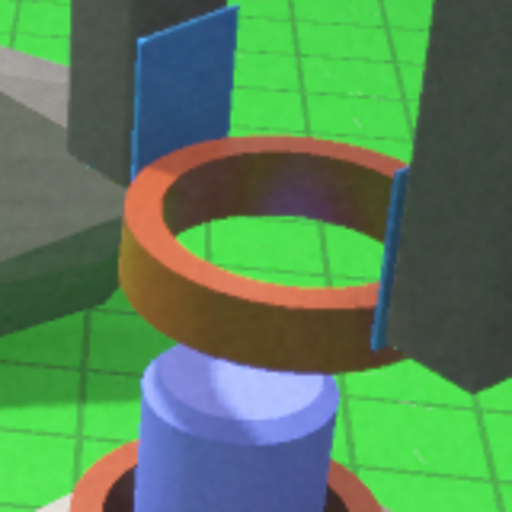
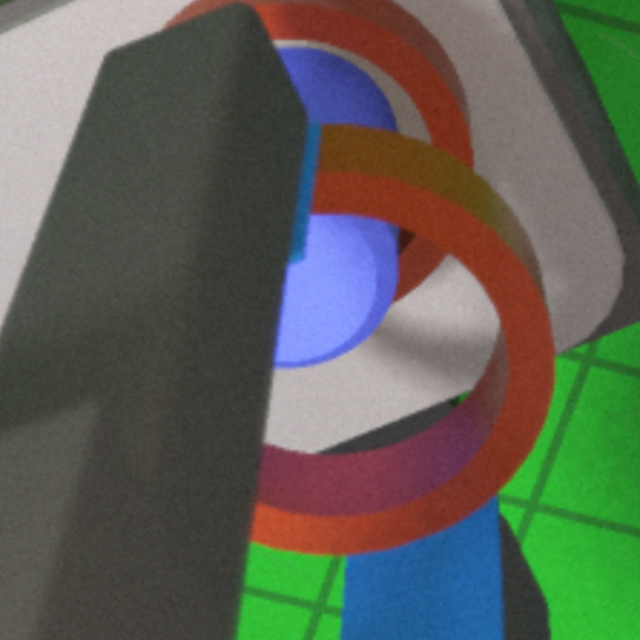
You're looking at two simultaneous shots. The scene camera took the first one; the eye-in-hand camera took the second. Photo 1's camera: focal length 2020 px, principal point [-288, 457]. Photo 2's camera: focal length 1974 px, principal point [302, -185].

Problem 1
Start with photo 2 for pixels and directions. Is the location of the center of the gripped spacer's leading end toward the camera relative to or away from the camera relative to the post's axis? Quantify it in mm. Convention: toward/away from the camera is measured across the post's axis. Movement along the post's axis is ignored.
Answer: Toward, 3.2 mm
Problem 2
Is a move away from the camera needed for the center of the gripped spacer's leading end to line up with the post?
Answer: Yes
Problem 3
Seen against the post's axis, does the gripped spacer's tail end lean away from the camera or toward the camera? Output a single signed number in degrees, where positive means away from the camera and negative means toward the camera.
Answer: 1
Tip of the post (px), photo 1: [241, 374]
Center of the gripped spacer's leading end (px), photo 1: [286, 281]
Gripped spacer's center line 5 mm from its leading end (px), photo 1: [292, 244]
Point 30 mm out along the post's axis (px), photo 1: [266, 143]
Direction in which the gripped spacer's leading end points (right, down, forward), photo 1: [0.03, 0.79, 0.61]
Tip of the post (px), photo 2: [280, 278]
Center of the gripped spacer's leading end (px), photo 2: [331, 312]
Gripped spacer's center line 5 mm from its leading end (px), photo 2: [331, 345]
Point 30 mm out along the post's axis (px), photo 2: [257, 477]
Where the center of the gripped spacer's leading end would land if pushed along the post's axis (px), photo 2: [335, 253]
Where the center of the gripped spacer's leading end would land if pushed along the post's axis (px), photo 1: [277, 356]
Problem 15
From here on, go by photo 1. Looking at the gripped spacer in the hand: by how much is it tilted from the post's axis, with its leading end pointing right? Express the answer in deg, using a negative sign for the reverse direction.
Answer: -2
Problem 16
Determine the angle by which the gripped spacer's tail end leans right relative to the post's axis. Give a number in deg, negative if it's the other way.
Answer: 2
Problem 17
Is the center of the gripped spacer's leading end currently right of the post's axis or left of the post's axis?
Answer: Right
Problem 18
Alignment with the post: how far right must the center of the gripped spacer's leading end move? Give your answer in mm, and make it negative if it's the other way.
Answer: -3.8
